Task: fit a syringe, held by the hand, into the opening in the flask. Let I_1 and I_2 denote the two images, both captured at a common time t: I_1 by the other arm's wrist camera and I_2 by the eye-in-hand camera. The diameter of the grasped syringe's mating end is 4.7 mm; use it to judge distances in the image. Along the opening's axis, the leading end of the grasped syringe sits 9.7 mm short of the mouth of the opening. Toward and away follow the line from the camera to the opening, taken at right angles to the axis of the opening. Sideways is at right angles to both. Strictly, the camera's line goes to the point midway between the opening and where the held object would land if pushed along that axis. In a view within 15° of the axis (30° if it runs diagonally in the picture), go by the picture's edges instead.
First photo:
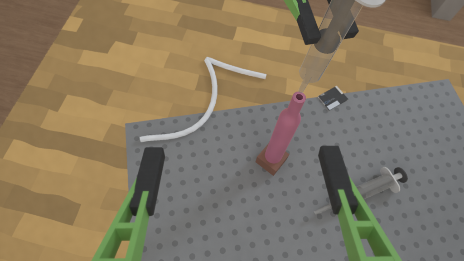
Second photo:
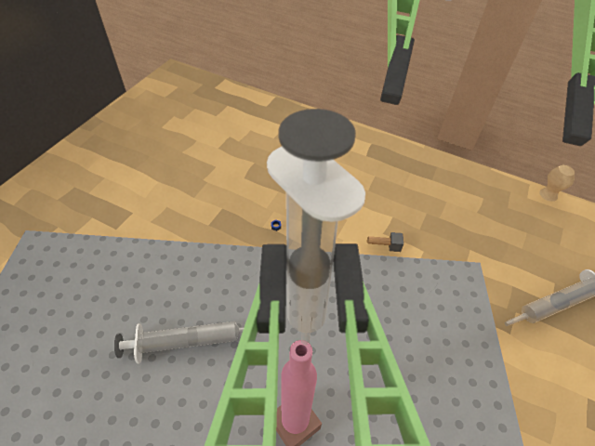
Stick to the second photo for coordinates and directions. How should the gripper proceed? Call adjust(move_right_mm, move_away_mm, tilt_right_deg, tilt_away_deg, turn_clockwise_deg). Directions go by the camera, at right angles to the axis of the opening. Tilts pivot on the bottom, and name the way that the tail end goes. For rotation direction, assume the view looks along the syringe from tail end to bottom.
adjust(-1.5, -0.6, 1, -2, 0)
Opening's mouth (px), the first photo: (299, 96)
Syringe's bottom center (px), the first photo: (300, 91)
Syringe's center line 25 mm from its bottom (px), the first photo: (310, 72)
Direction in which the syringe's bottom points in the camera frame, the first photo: [-0.08, 0.40, 0.91]
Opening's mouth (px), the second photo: (301, 350)
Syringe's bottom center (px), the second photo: (305, 341)
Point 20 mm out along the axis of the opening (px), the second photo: (302, 332)
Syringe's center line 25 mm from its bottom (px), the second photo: (306, 313)
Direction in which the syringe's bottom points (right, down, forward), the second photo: [-0.01, 0.65, 0.76]
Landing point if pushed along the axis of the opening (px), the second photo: (304, 349)
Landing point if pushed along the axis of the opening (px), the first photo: (297, 97)
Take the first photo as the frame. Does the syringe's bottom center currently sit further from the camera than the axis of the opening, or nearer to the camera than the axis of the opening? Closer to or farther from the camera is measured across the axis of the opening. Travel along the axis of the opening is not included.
Nearer
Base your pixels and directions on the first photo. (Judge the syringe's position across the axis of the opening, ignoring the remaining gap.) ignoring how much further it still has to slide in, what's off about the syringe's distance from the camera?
it's too close
